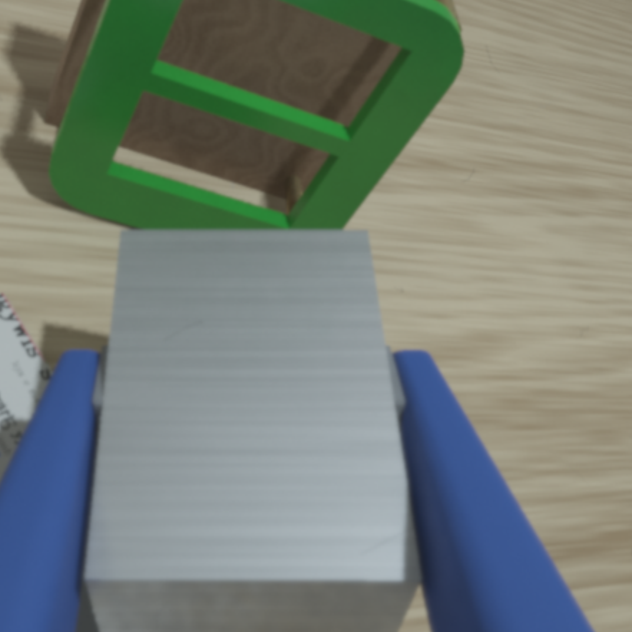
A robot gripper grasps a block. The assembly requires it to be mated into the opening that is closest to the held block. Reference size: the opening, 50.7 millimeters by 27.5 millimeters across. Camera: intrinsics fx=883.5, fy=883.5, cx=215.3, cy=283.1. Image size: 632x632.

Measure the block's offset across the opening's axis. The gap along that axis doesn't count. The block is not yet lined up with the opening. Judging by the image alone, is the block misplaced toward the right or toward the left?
Toward the right
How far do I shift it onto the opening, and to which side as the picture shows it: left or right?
4.4 mm to the left
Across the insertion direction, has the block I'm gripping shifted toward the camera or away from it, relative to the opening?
It has shifted toward the camera.
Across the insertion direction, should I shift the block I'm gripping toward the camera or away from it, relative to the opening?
I should shift it away from the camera.
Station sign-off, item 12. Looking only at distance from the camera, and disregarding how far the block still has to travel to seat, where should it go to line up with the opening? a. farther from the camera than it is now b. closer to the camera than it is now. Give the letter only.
a
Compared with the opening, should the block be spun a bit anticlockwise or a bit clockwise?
clockwise
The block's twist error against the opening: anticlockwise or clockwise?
The twist error is anticlockwise.
